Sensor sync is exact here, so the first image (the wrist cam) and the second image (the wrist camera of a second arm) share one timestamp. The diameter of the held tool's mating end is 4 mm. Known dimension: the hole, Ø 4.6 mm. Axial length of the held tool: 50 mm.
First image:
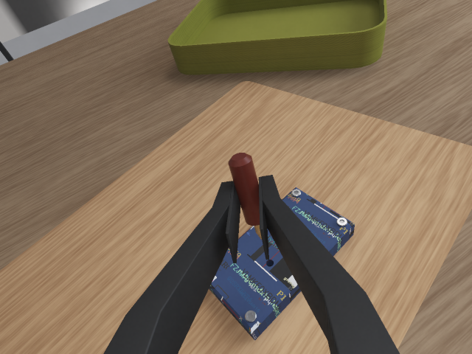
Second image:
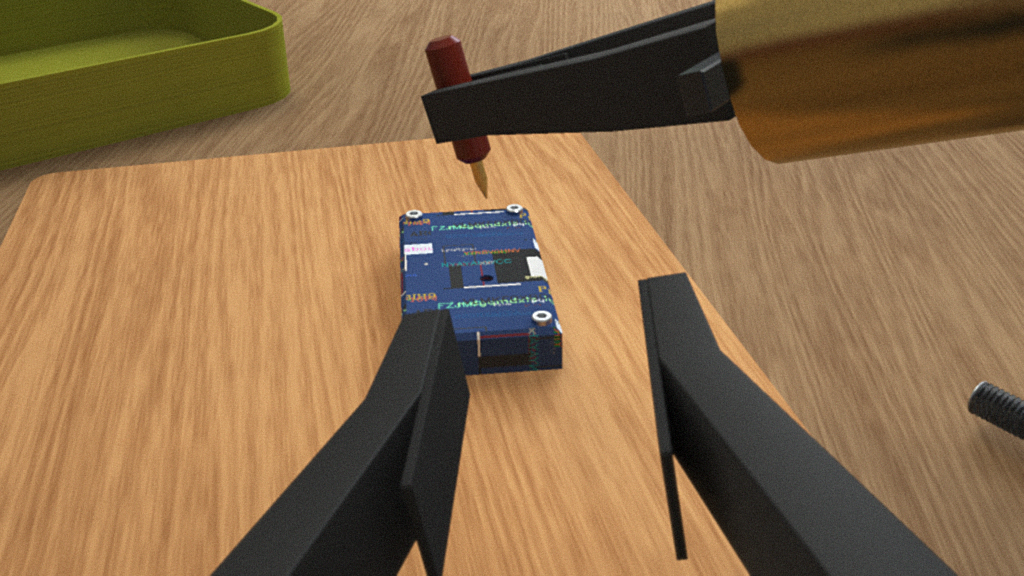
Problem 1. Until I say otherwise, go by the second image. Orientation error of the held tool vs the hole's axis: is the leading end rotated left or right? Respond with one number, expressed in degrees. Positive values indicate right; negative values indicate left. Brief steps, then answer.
Leading end at [486, 198]
50 mm back along its center line: [441, 39]
If it were straight, that would be at [481, 37]
The difference has a component of 41.2 px left
At about 3.47 px/mm, that's 41.2 / 3.47 = 11.9 mm
Its top leans asin(11.9 / 50) = 14° that way, so its leading end points right
Answer: 14
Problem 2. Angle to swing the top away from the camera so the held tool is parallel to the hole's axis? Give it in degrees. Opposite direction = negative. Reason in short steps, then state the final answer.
If it were straight, the held tool would be seen about 66° from end-on
It's seen about 73° from end-on
Its top leans 73 - 66 = 7° away from the camera, so its leading end points towards the camera
Answer: -7
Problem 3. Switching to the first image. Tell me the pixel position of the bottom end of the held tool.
[261, 239]
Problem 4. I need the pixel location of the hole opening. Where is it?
[269, 262]
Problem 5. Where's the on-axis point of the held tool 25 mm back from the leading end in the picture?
[251, 201]
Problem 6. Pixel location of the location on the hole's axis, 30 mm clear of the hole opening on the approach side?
[262, 235]
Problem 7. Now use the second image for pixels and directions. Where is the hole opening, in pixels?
[486, 278]
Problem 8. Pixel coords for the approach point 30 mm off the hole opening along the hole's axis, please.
[483, 192]
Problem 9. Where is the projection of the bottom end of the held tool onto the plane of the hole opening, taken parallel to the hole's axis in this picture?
[488, 280]
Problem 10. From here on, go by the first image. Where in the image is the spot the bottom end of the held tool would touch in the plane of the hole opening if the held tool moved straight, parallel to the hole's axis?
[268, 265]
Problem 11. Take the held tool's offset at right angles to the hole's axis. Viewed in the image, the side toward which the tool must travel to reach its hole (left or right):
Right
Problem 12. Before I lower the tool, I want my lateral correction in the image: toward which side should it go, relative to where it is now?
The right.
